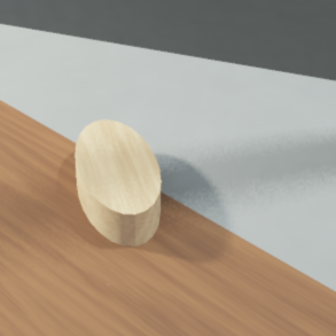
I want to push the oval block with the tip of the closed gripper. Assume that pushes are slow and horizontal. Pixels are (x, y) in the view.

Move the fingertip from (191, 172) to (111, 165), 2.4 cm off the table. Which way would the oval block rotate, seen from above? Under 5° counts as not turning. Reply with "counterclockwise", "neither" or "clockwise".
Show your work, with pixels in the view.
In the view, it goes mostly left.
The center of mass is at (116, 176). Projected to the push's height, it's at (116, 166).
The push's line passes through the center of mass.
Pushing left, through the center of mass, slides it with almost no turn.
Answer: neither
